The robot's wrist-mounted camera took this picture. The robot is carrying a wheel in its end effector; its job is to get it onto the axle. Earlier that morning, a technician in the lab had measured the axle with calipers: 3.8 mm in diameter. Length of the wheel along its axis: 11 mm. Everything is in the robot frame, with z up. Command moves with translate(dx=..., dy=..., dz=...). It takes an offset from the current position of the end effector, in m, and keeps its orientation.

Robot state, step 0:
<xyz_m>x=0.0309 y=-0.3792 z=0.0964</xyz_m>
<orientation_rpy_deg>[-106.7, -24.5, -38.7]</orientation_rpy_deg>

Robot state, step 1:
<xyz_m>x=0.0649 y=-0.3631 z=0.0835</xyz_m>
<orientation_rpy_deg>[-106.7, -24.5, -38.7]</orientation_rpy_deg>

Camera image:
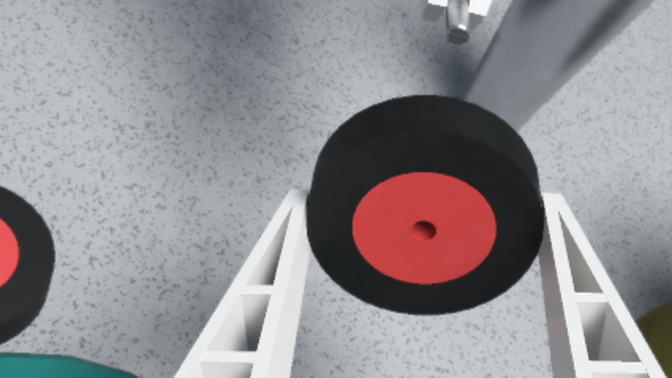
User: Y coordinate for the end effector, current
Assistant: -0.3631 m

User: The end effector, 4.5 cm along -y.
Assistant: translate(dx=0.0000, dy=-0.0450, dz=0.0000)
